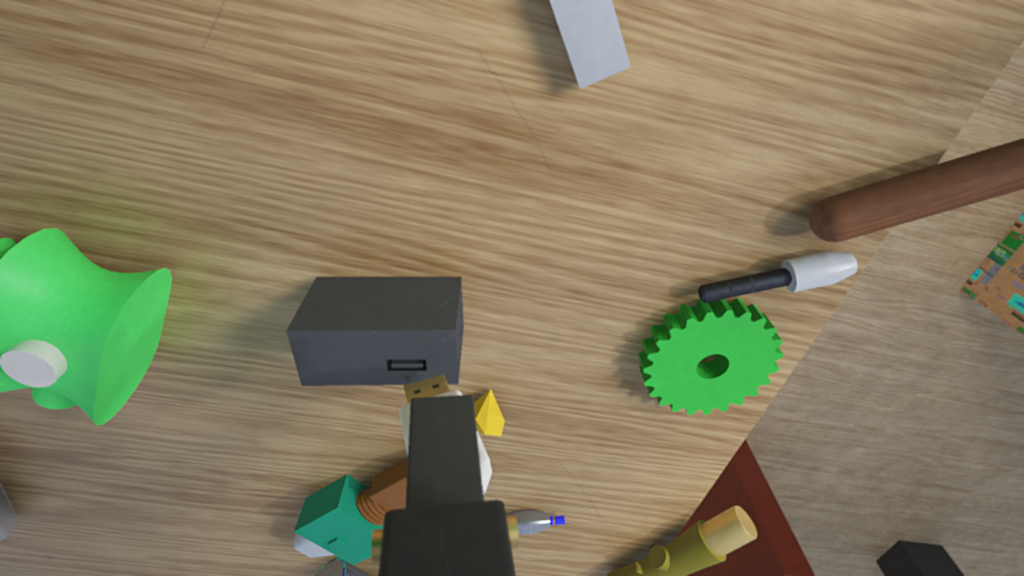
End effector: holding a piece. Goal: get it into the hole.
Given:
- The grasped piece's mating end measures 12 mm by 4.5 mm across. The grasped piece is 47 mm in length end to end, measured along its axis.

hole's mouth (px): [406, 365]
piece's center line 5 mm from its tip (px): [427, 394]
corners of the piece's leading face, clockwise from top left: [403, 385], [443, 373], [446, 386], [406, 398]
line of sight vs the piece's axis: 31 degrees
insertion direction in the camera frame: [-0.04, -0.54, 0.84]
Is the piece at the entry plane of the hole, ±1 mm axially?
no
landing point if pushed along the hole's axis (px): [428, 365]
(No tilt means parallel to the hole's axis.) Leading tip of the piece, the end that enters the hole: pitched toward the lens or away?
Away
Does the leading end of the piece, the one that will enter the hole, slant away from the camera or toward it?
away
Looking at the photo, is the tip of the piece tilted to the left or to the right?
To the left.
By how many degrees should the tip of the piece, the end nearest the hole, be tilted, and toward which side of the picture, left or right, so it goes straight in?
13° to the right
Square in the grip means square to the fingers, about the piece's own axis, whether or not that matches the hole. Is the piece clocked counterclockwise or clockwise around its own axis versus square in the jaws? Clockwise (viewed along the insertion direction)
counterclockwise
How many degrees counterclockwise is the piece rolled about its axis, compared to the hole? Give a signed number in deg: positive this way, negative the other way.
+7
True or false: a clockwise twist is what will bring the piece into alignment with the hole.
True
